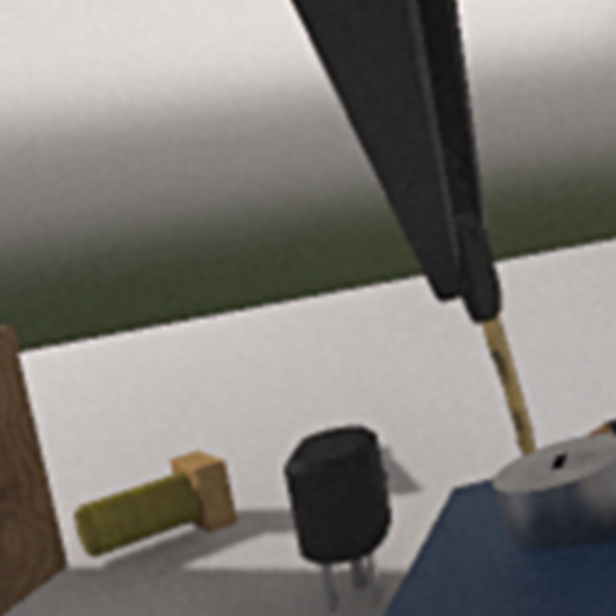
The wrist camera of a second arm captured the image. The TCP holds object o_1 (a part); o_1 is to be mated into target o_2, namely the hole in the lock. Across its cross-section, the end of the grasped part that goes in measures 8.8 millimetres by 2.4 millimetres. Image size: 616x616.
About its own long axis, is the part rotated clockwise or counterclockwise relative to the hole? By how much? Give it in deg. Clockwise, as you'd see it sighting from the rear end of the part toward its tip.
Hard to tell from this view: somewhere between 30° clockwise and 9° counterclockwise. A closer look or another angle would help.
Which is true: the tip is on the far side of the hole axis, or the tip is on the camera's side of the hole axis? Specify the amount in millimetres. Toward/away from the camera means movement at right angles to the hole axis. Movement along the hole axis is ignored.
Hard to tell from this view: somewhere between 3 mm to the camera's side and 8 mm to the far side. A closer look or another angle would help.
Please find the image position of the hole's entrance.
[559, 461]
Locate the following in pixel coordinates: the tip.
[529, 452]
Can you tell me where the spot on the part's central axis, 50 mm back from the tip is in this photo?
[464, 229]
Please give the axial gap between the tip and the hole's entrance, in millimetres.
3 mm
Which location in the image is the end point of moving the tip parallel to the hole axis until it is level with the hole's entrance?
[533, 465]
